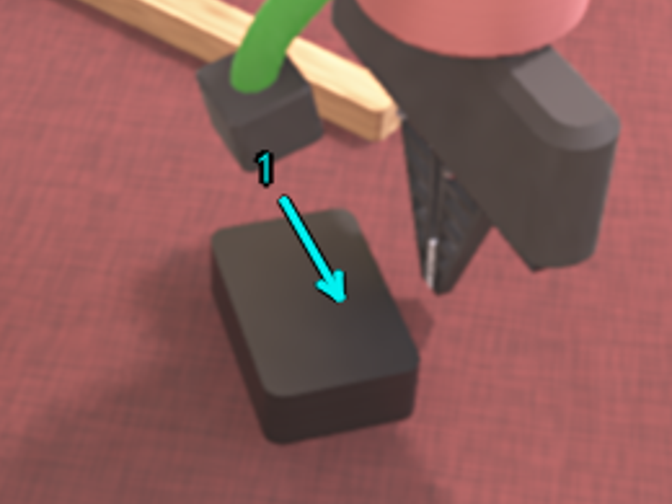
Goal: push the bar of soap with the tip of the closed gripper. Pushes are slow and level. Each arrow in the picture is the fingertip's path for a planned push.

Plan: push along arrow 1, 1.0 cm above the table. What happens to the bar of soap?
It slides, and turns clockwise by about 20° (seen from above).

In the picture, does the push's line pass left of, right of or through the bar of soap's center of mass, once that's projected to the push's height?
Right of it

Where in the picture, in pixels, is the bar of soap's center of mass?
(310, 321)

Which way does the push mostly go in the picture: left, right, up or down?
down

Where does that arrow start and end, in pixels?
From (283, 200) to (339, 296)
